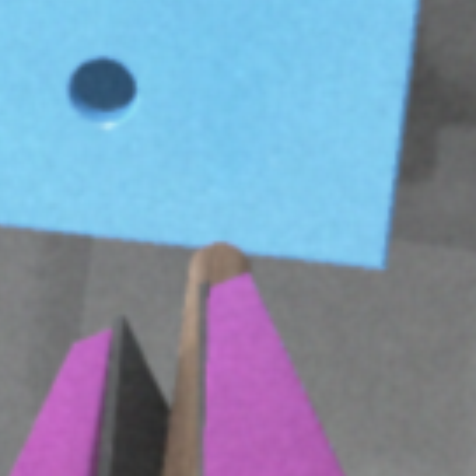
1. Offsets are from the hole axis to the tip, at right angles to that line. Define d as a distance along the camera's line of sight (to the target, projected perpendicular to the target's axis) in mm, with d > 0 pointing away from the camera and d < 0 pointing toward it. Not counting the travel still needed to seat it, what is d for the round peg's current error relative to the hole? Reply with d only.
7.4

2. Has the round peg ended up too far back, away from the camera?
Yes

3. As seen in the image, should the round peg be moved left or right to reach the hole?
Left

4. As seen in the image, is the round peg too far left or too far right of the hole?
Too far right
